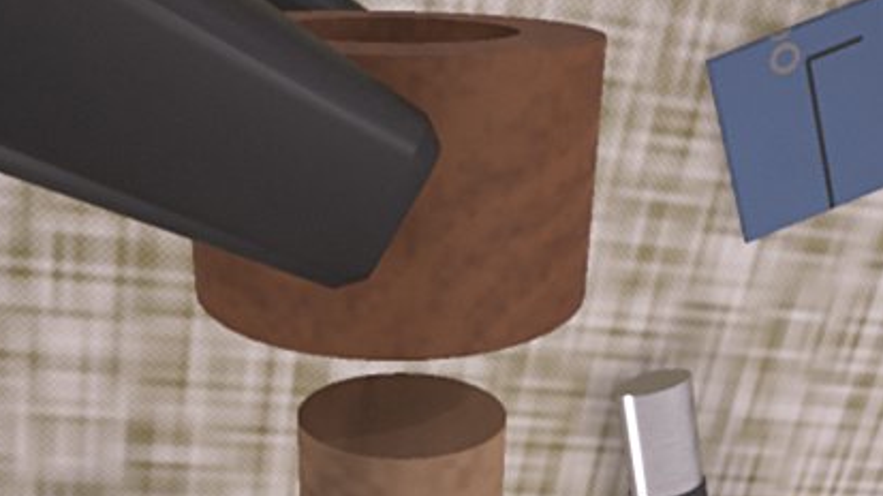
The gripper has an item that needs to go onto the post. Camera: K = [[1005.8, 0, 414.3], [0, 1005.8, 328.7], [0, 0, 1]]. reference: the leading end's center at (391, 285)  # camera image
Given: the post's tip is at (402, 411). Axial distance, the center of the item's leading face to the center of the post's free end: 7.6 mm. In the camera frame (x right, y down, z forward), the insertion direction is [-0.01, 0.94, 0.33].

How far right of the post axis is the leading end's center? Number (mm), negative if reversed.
-0.8
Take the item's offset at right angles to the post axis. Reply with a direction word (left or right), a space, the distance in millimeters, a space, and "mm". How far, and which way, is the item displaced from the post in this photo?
left 0.8 mm
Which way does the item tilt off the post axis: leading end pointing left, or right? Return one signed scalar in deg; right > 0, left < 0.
0
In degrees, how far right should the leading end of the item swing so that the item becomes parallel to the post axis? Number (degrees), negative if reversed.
0
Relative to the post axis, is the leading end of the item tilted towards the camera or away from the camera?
Away
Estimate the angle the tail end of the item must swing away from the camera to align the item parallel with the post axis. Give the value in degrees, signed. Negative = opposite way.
3
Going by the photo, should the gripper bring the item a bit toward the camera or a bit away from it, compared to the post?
A bit toward the camera, 3.4 mm.
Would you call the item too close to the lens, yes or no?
No
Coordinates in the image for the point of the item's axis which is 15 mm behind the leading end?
(392, 53)
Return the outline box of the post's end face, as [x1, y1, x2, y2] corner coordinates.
[297, 372, 506, 458]
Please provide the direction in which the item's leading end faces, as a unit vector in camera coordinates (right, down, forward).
[-0.02, 0.93, 0.38]
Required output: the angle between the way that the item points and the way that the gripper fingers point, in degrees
61 deg
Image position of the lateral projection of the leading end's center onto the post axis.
(402, 301)
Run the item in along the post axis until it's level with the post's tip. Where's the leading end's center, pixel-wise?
(390, 391)
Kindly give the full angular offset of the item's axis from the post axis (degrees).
3 deg
